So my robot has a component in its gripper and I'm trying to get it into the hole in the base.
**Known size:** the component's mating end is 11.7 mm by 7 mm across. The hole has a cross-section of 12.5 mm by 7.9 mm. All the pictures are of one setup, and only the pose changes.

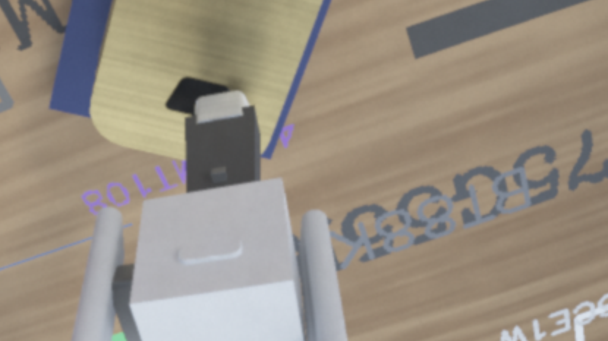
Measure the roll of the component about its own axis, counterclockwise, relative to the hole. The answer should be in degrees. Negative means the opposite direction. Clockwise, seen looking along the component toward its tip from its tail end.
28

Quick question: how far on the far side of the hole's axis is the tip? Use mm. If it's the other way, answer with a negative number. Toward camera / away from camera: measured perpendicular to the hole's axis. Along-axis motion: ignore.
1.5

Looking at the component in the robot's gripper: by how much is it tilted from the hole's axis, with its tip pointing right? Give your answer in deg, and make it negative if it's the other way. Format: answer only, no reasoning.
2

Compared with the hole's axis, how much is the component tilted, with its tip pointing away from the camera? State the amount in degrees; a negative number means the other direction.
1
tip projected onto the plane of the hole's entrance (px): [222, 104]

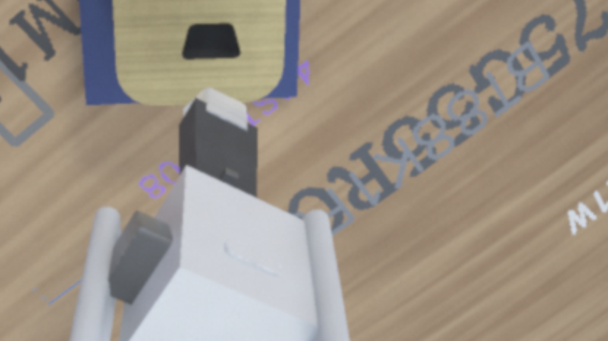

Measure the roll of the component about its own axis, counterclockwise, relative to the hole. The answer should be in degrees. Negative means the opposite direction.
-28

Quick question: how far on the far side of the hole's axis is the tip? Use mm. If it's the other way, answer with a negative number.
5.7

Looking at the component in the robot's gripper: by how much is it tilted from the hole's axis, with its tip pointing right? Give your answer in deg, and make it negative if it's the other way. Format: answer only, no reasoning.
8

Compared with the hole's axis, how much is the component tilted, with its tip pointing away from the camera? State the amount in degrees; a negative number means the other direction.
-3
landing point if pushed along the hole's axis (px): [206, 69]

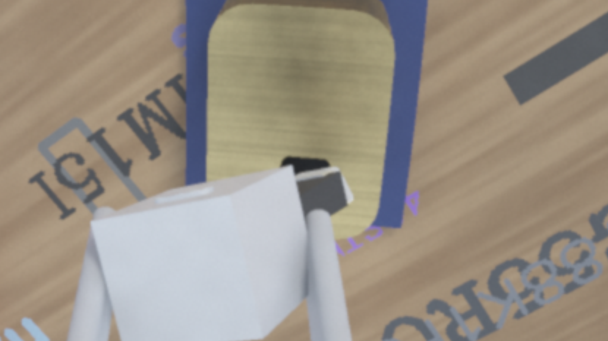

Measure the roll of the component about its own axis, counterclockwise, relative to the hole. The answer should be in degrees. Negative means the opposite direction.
20

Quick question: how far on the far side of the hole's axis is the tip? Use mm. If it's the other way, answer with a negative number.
-1.8

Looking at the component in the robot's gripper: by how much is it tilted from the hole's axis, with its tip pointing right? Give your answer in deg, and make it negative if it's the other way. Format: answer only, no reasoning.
16

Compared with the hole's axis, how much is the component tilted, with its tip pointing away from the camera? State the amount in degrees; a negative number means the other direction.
14
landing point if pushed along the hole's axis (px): [323, 168]

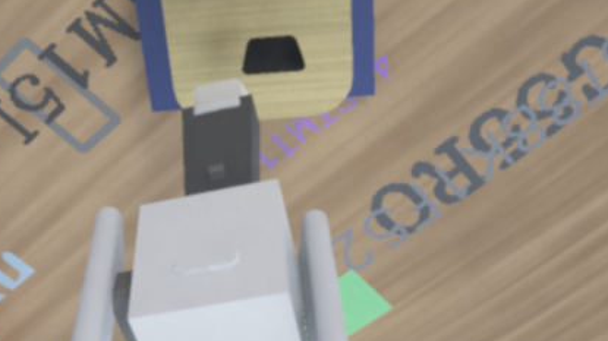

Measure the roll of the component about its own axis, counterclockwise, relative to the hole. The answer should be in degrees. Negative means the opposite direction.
9

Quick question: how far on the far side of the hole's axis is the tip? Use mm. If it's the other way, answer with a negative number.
3.3

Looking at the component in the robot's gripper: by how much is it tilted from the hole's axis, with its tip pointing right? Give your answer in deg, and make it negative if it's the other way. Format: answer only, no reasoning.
0

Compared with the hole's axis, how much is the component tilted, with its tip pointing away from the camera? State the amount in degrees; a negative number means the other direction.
-3
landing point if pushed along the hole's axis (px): [220, 74]

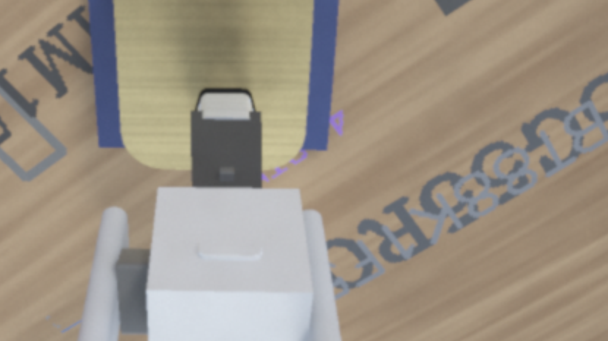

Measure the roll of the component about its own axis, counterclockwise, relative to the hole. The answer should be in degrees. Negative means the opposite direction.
0

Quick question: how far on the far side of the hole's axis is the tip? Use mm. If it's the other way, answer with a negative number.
0.0

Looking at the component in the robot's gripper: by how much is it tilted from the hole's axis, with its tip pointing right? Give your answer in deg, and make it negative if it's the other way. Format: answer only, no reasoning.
0

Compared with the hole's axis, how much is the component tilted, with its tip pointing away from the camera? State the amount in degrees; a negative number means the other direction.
0
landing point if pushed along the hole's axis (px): [225, 106]

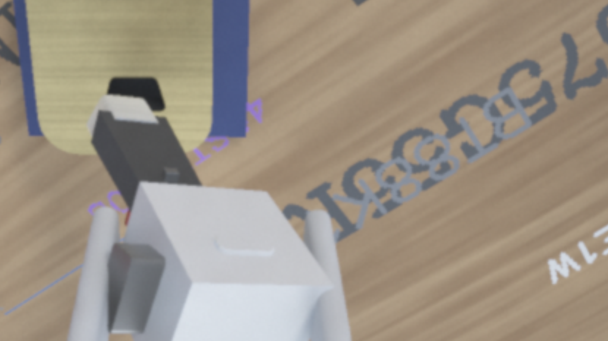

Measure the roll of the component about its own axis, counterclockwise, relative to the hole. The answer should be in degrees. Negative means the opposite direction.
-17

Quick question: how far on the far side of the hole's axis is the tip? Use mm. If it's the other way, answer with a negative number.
-1.9

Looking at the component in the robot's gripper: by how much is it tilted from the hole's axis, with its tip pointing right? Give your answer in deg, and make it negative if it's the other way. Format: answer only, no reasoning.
-20
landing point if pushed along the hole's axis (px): [125, 83]
